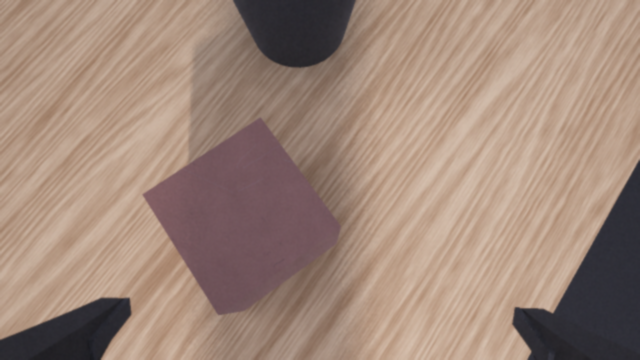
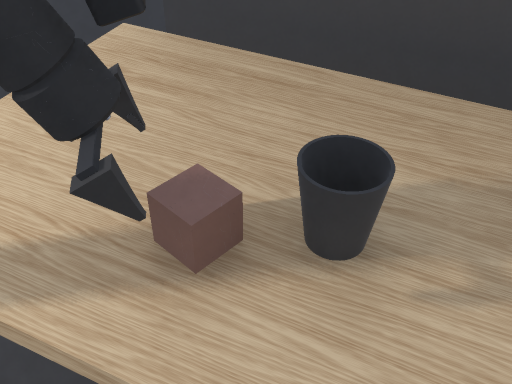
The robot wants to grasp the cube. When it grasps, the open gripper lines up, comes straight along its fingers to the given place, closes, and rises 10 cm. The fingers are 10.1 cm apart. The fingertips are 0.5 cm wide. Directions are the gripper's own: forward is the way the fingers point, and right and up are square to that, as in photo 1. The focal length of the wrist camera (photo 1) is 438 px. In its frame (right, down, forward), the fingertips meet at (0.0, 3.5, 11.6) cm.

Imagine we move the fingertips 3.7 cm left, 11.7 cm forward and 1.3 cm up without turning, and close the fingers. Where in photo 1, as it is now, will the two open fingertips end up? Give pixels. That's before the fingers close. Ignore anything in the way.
(154, 161) and (350, 165)

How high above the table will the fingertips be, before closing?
2.2 cm

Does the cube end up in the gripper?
Yes

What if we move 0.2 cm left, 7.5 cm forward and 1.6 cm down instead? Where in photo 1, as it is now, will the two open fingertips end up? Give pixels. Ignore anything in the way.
(202, 247) and (432, 252)

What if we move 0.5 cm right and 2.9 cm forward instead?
(184, 259) and (492, 266)
